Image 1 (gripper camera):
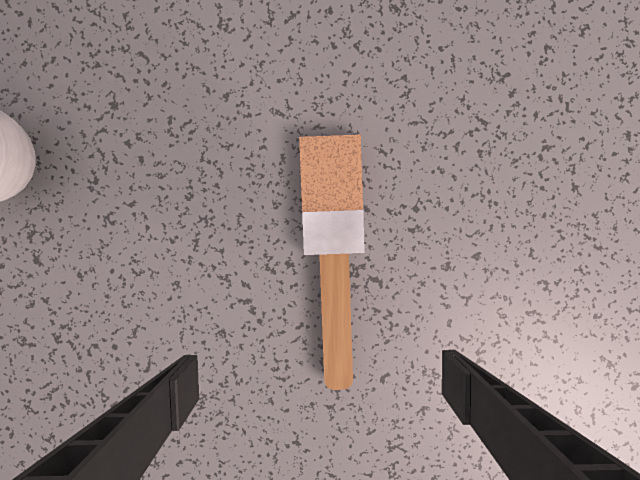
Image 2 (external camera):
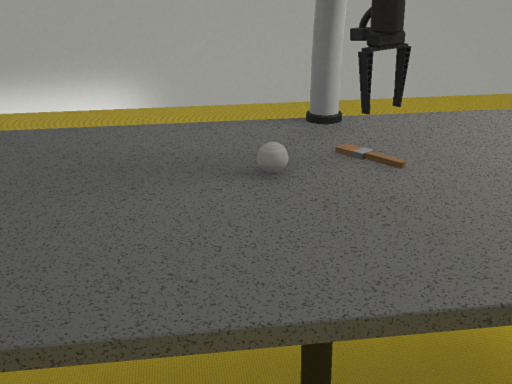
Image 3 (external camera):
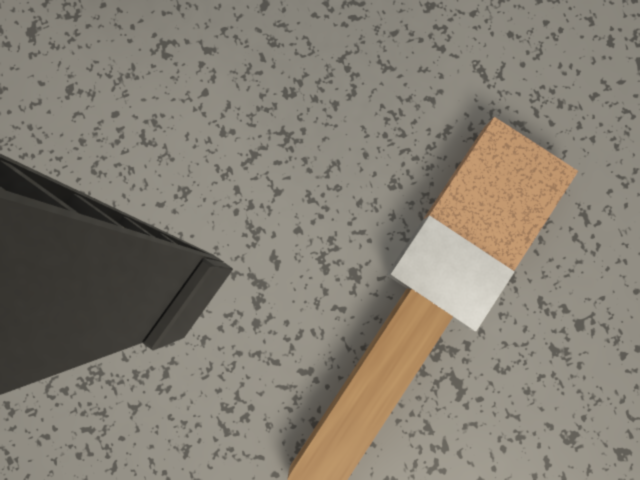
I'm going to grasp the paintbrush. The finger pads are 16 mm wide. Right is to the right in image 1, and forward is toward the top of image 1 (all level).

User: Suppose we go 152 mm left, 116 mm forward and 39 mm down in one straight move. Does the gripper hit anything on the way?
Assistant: No.
